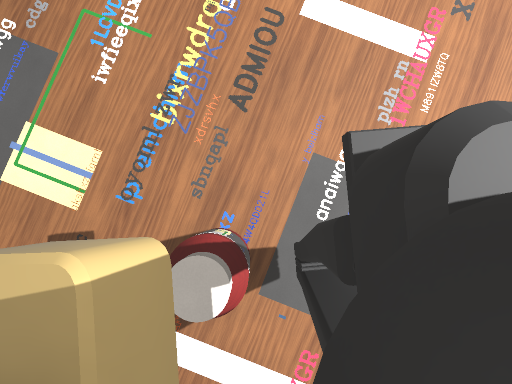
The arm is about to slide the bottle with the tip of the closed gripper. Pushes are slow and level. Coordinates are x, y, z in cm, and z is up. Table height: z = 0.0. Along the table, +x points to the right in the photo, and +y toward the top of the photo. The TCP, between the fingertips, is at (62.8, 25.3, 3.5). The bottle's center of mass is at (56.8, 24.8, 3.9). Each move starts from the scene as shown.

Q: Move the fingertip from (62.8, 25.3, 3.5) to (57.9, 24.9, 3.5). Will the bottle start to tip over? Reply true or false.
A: false

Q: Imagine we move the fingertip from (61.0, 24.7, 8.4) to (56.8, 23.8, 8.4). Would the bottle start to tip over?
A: Yes.

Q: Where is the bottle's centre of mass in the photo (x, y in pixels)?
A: (212, 268)
